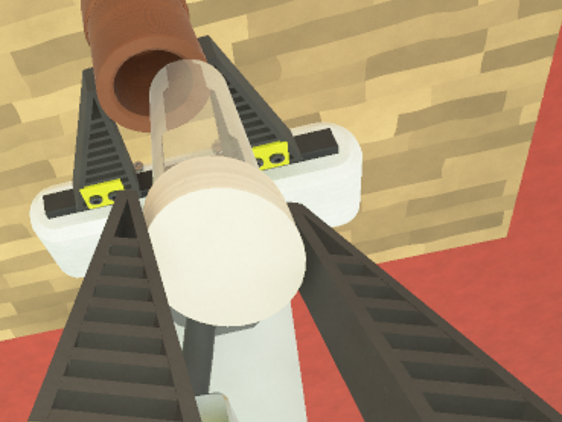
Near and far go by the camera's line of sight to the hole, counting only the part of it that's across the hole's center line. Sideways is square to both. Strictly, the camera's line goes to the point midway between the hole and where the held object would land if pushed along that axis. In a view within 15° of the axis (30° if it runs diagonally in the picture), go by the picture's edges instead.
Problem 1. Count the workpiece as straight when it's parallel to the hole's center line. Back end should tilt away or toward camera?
away
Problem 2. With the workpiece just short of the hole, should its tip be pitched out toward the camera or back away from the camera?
Out toward the camera
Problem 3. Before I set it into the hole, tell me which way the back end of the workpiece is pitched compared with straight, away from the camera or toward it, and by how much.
Toward the camera by 15°
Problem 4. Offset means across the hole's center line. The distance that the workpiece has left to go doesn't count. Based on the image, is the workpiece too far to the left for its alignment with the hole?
No
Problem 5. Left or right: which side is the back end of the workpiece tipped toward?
Left
